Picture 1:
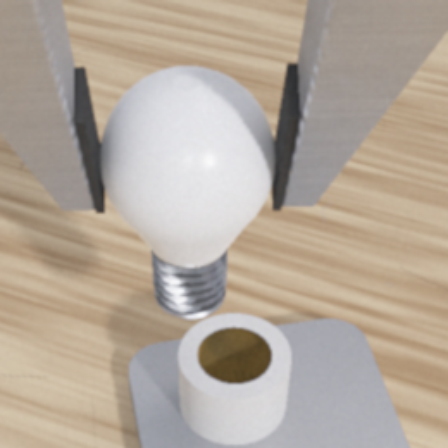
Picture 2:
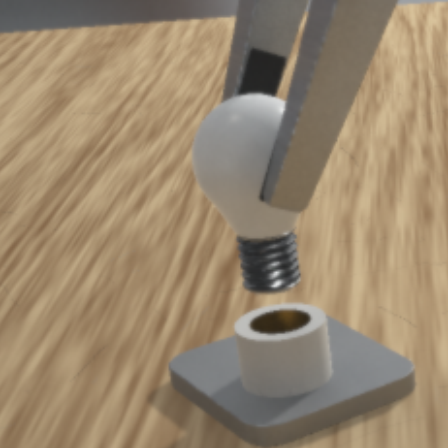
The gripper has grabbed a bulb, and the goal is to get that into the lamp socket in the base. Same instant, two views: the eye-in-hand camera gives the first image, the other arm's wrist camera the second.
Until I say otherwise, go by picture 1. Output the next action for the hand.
Shift the bulb 7.5 mm to the right and 2.7 mm nearer to the camera. Then push it straight in.
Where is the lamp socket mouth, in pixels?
(234, 354)
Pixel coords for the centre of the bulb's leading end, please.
(190, 294)
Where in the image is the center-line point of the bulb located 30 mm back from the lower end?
(187, 139)
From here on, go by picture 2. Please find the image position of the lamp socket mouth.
(280, 321)
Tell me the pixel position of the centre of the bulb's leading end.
(272, 283)
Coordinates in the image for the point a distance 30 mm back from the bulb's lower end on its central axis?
(253, 140)
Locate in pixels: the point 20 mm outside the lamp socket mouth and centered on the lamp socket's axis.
(268, 232)
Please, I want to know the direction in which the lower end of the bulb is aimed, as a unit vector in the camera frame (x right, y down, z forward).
[0.06, 0.93, 0.37]
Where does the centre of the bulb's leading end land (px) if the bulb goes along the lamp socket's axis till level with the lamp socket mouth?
(279, 336)
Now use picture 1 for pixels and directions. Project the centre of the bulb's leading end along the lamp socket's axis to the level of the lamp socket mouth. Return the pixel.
(190, 342)
